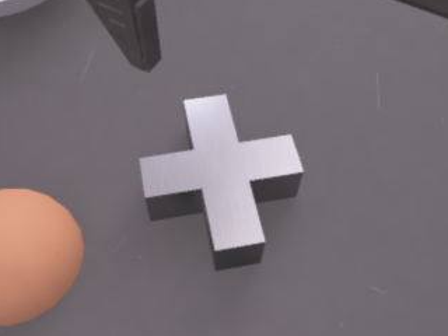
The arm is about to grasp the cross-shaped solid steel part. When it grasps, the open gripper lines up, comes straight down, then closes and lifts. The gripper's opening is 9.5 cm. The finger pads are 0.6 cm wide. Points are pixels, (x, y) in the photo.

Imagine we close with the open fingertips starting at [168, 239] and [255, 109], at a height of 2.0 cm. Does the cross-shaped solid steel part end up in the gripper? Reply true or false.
true
